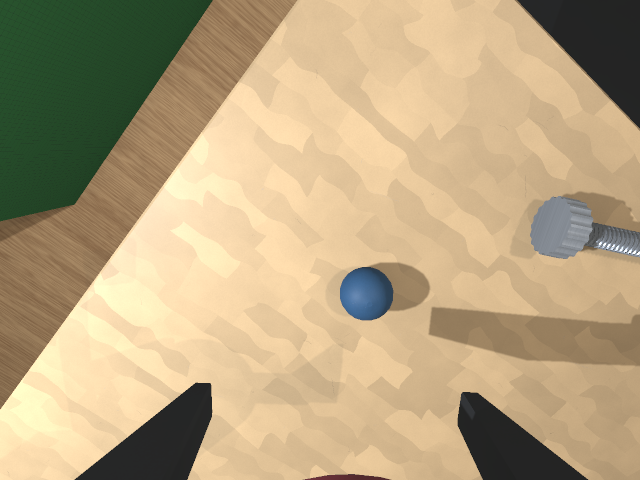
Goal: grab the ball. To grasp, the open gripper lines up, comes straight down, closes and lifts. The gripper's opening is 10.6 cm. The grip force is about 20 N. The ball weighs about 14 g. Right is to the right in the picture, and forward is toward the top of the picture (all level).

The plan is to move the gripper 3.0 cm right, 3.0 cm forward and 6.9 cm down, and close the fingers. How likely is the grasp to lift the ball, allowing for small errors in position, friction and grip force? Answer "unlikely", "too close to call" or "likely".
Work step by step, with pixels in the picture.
Open fingertips: (293, 278) and (473, 285)
Their height above the table: 4.5 cm
Way in: clear.
Between the pads: nothing. They close 1.3 cm short of it.
Answer: unlikely
